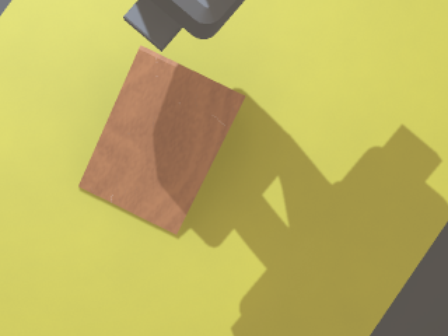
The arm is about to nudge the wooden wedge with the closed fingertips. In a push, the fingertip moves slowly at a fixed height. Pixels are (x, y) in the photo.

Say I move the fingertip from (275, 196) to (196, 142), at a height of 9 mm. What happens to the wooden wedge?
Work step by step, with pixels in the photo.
In the photo, it goes mostly left.
The center of mass is at (168, 125).
The push's line passes through the center of mass.
Pushing left, through the center of mass, slides it with almost no turn.
Answer: It slides along with almost no turn.
